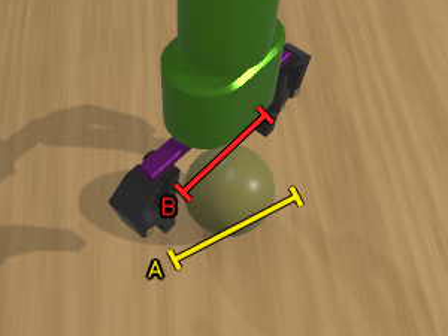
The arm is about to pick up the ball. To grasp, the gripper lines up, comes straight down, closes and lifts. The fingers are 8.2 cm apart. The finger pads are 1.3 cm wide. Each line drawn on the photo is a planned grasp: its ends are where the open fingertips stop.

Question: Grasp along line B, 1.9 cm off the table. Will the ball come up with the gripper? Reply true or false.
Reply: false
